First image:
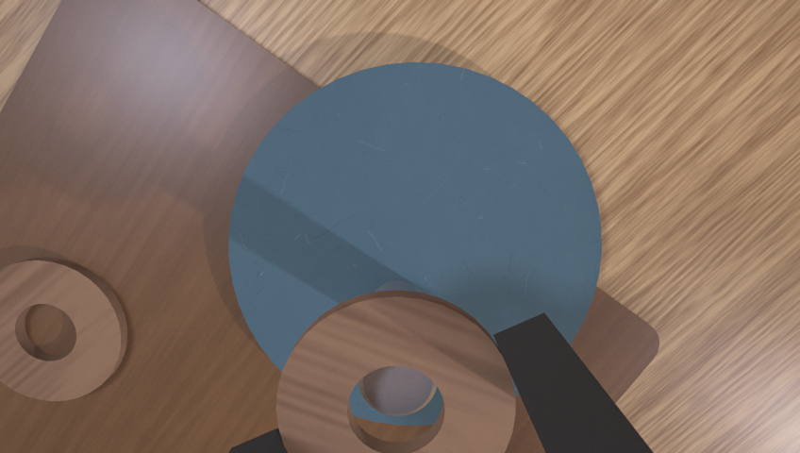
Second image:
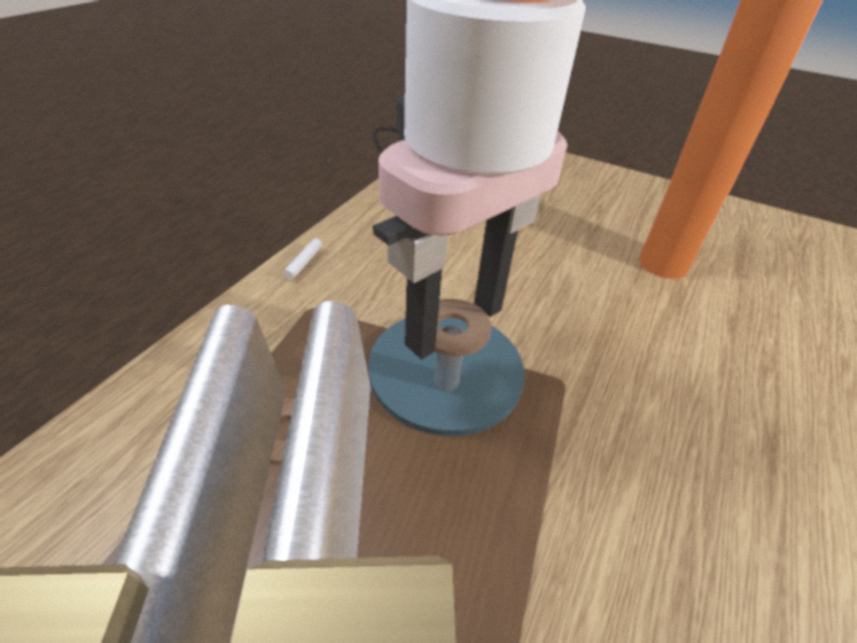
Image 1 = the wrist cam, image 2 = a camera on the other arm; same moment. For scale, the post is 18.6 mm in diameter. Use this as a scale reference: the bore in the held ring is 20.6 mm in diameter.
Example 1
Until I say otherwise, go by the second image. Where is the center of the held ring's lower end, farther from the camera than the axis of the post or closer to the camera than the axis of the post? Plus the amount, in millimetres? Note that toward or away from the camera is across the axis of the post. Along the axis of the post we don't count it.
0.9 mm closer

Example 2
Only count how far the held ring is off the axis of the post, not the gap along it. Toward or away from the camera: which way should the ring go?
Away from the camera

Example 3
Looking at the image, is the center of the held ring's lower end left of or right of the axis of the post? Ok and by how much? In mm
0.1 mm left
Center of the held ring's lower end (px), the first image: (396, 399)
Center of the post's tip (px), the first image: (398, 382)
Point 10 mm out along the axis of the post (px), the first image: (398, 405)
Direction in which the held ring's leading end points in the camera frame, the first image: [0.00, -0.19, 0.98]
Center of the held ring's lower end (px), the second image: (452, 328)
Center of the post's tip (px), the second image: (452, 334)
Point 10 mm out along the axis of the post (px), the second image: (453, 323)
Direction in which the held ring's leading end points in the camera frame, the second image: [-0.05, 0.73, 0.68]
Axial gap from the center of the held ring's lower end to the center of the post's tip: 6.4 mm
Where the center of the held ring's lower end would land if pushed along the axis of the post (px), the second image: (451, 335)
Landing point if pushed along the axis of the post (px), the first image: (396, 385)
